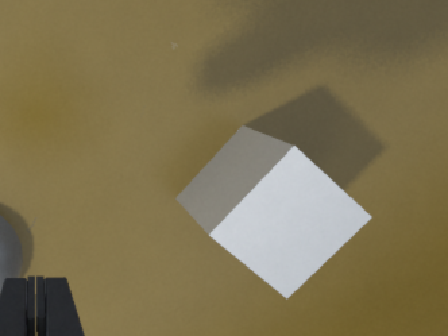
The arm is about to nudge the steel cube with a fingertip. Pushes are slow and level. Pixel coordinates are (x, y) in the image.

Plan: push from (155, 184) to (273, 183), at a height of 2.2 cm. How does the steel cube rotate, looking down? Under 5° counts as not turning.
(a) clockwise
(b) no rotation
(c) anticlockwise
a

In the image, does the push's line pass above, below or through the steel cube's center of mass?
Above it

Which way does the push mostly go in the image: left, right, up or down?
right
